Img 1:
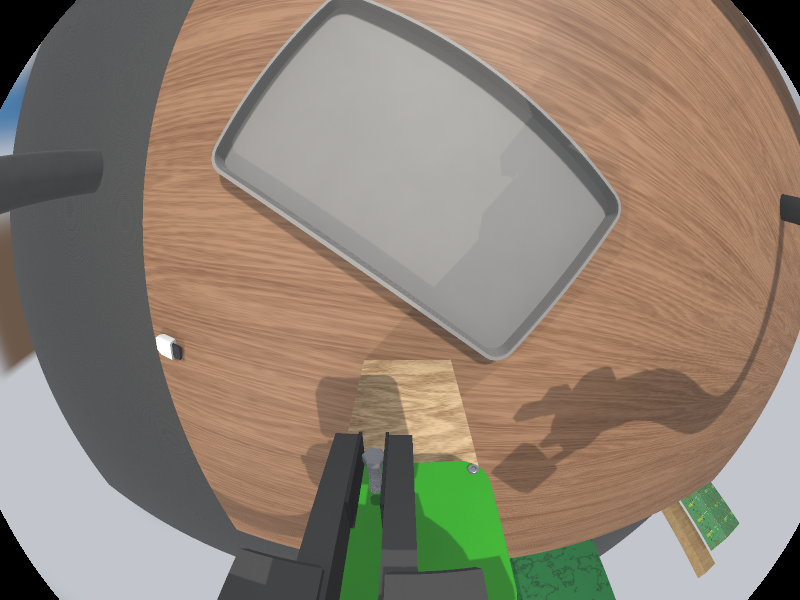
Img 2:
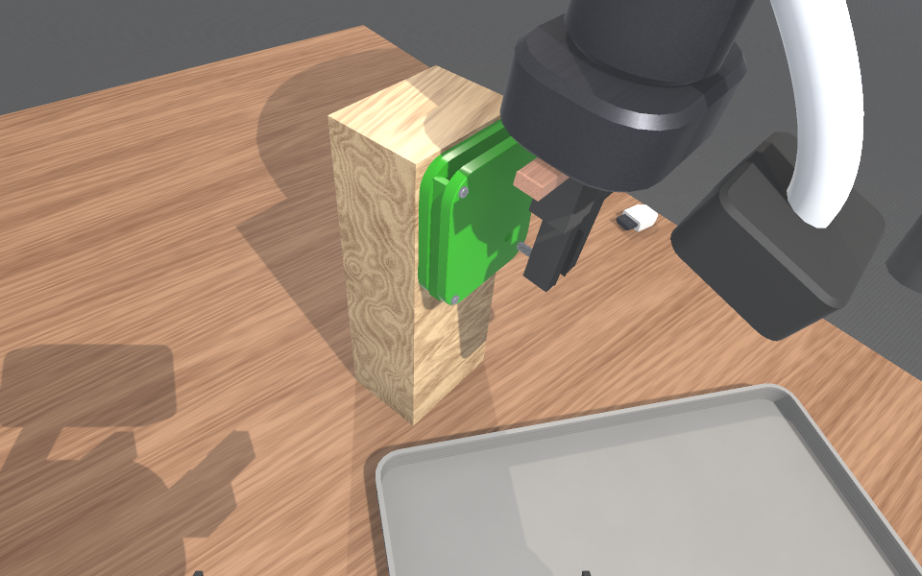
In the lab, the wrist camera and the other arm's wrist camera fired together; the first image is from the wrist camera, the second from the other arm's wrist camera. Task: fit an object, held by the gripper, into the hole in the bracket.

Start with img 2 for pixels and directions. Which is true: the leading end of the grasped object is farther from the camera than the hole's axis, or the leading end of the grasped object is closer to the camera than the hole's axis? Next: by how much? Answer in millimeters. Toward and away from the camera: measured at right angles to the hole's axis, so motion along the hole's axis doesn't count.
0.6 mm farther

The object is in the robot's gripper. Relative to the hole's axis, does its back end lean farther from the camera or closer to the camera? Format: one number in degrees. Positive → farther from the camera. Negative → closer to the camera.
+1

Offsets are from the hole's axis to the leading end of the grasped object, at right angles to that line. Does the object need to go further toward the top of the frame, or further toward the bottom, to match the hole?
Further toward the top
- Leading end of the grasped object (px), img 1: [375, 489]
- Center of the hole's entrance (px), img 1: [376, 499]
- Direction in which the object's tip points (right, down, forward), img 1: [-0.03, 0.95, 0.31]
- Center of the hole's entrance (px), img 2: [508, 237]
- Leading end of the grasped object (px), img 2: [519, 245]
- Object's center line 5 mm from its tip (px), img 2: [528, 251]
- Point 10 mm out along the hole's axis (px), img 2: [526, 247]
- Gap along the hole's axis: 6.0 mm
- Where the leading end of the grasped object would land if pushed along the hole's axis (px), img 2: [507, 238]
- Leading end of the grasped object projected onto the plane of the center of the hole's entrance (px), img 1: [376, 497]

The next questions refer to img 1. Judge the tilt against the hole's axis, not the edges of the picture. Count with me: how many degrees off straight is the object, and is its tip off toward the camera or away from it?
3 degrees, toward the camera.
